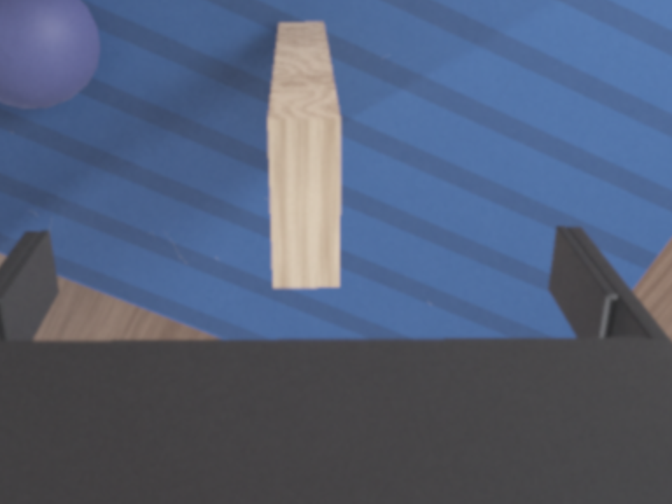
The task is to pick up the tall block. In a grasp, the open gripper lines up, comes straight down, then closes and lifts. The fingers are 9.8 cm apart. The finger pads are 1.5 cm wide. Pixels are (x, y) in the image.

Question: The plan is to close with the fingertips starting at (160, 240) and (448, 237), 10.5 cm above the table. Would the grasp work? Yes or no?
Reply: Yes
